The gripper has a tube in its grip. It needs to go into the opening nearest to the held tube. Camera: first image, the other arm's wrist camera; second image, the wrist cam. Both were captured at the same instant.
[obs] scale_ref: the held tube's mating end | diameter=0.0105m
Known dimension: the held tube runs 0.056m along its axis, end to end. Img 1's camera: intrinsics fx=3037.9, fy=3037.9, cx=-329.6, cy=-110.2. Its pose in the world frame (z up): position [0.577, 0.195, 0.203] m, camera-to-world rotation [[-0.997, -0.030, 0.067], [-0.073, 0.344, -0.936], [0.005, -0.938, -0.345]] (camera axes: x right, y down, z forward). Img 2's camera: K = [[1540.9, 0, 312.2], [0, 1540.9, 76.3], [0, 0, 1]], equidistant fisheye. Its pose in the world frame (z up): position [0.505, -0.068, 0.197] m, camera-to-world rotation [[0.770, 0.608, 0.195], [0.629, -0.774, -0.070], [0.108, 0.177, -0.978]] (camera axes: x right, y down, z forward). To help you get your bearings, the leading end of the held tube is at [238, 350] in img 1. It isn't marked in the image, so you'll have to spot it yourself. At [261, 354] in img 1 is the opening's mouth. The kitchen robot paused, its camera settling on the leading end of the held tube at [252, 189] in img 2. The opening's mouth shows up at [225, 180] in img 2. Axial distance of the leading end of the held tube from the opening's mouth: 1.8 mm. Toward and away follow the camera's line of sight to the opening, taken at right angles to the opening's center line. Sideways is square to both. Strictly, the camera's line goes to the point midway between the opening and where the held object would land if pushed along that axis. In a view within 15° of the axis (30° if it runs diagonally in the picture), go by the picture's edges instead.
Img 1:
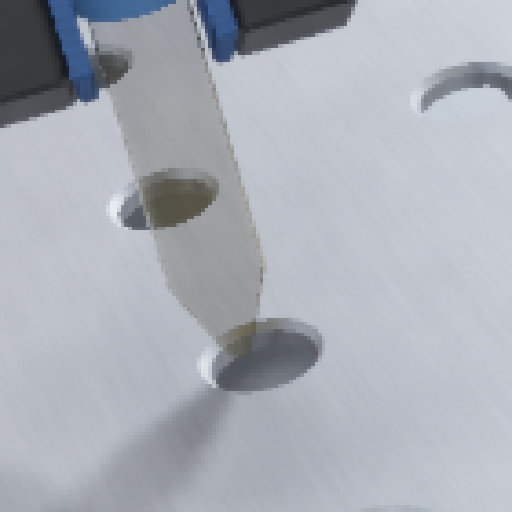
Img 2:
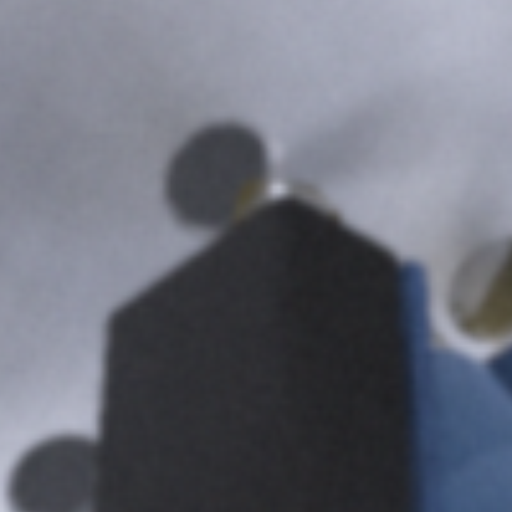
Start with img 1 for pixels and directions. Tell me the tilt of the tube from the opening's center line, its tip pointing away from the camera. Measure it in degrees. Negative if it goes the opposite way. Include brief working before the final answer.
If it were straight, the tube would be seen about 57° from end-on
It's seen about 61° from end-on
Its rear end leans 61 - 57 = 4° away from the camera, so its tip points toward the camera
Answer: -4
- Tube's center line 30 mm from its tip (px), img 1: [165, 100]
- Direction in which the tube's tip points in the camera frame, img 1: [0.31, 0.90, 0.31]
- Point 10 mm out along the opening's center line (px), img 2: [260, 219]
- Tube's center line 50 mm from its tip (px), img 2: [464, 473]
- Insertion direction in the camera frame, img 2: [-0.38, -0.31, 0.87]
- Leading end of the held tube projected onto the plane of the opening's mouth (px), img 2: [246, 183]
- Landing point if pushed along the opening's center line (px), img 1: [243, 364]

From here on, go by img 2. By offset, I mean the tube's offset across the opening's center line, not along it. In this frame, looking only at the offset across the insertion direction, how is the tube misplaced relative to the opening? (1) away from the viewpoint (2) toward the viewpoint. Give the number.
1
